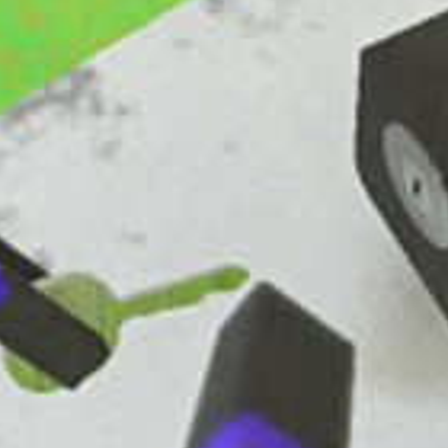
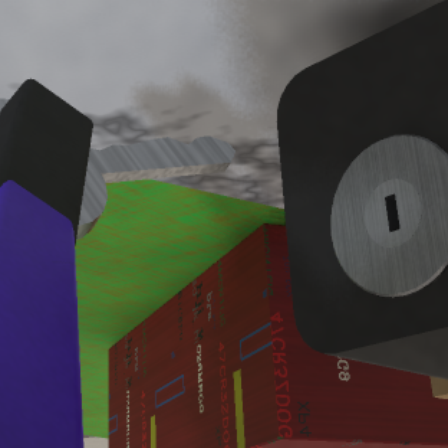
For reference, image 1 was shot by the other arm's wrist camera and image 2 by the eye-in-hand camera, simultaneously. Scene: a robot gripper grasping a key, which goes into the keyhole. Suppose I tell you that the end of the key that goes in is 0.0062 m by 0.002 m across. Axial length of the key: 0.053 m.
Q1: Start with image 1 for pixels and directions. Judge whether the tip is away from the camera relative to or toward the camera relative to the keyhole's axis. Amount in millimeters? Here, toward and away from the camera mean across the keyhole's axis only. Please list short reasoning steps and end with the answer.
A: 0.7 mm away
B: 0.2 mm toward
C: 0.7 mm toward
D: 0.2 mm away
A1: Image 1: tip at (246, 272), keyhole at (417, 187)
Image 2: tip at (229, 151), keyhole at (392, 213)
Let g be the gap along the axis, d the offset away from image 1's camera, and s the offset downward in image 1
s ≈ 0.6 mm
In image 1 it looks 38.4 mm out along the axis: 0.95 g + 0.3 d = 38.4
In image 2 it looks -0.6 mm across the axis (down is positive): -0.99 d + 0.12 s = -0.6
Solving: g = 40.2 mm, d = 0.7 mm
Final answer: A
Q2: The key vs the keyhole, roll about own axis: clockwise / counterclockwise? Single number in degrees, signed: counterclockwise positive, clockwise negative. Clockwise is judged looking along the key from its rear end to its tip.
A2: +28
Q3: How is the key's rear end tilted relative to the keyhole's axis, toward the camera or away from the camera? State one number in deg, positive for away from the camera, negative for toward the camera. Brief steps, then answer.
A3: If it were straight, the key would be seen about 80° from end-on
It's seen about 63° from end-on
Its rear end leans 80 - 63 = 17° toward the camera, so its tip points away from the camera
Final answer: -17
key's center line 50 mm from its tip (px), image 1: (15, 347)
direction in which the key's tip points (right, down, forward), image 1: [0.81, -0.28, 0.51]
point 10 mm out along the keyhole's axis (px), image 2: (356, 200)
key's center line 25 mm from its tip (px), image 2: (108, 160)
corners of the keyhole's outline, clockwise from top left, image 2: (384, 197), (395, 193), (400, 229), (389, 232)
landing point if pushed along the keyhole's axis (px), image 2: (390, 208)
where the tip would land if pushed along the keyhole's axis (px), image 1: (417, 190)
